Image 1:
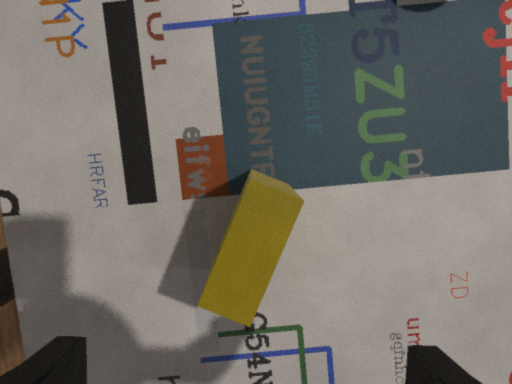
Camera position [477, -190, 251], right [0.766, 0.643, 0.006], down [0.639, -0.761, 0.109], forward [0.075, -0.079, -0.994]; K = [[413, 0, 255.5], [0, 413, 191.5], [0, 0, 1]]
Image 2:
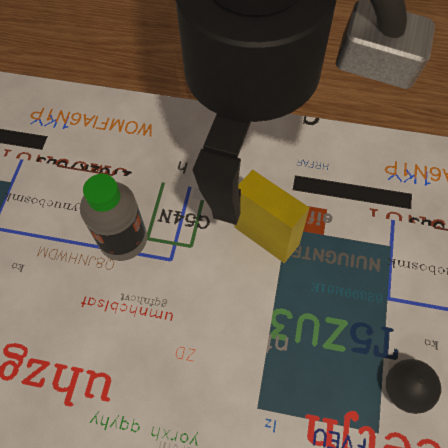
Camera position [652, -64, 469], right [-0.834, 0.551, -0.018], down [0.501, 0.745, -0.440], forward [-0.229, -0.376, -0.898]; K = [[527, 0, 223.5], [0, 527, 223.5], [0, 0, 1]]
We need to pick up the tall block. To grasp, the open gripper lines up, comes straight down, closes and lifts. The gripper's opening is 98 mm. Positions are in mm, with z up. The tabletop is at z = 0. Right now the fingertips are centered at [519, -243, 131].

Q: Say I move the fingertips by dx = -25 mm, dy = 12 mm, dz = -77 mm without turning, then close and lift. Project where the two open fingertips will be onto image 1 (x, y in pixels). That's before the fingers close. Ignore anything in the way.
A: [125, 231] and [327, 237]

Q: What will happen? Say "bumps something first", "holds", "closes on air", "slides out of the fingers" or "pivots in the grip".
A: holds

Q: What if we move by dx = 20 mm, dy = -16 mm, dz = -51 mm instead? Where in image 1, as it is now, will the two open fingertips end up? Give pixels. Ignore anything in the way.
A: [147, 356] and [371, 362]

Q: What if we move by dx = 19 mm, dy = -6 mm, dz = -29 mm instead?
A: [147, 365] and [403, 371]

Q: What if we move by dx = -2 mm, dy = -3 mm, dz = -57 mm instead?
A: [130, 299] and [350, 305]

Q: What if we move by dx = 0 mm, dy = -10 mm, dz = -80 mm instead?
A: [138, 295] and [333, 301]

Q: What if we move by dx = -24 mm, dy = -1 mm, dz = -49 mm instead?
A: [87, 269] and [320, 276]
